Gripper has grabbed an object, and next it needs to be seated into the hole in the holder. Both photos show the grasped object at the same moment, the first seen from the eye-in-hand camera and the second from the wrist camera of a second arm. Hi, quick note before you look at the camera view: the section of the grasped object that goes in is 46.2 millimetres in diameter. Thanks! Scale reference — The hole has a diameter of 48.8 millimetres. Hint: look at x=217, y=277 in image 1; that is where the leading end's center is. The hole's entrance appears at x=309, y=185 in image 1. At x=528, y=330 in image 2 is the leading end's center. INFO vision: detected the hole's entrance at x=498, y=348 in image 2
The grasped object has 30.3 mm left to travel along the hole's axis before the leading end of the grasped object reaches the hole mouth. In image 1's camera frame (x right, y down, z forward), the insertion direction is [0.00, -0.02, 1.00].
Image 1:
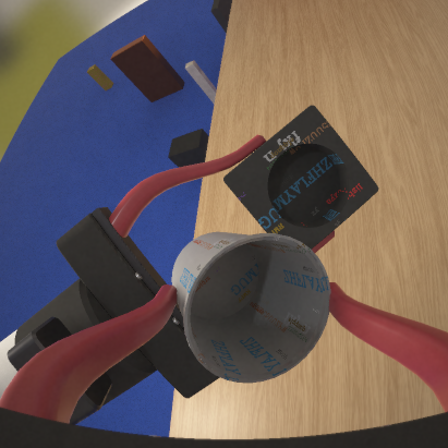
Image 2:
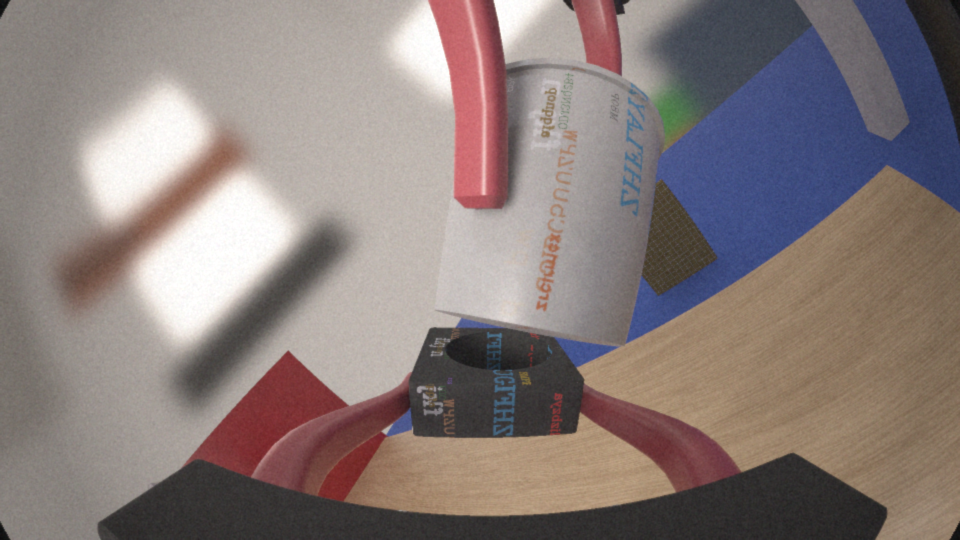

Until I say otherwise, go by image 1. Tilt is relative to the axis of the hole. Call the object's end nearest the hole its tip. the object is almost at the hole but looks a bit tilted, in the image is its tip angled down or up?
its tip is angled down.
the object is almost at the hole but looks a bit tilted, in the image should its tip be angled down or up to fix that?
its tip should be angled up.
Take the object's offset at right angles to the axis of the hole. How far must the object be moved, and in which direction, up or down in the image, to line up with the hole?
44.4 mm up
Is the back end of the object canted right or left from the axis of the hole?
right
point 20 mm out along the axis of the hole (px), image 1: x=317, y=187
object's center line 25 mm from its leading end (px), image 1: x=234, y=290
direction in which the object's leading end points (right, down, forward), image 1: [-0.35, 0.01, 0.94]
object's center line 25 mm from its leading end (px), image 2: x=546, y=231
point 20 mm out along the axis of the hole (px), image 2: x=499, y=305
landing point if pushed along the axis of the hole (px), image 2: x=522, y=434
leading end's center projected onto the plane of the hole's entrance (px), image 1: x=220, y=262
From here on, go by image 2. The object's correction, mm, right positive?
-9.3 mm
